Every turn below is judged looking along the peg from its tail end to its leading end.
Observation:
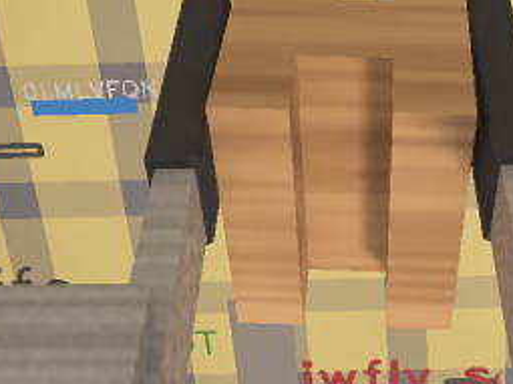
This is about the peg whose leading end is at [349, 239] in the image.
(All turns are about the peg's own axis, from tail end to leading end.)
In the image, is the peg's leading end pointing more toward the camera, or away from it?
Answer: Away
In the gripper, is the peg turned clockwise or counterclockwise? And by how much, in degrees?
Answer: Clockwise, 3.3°
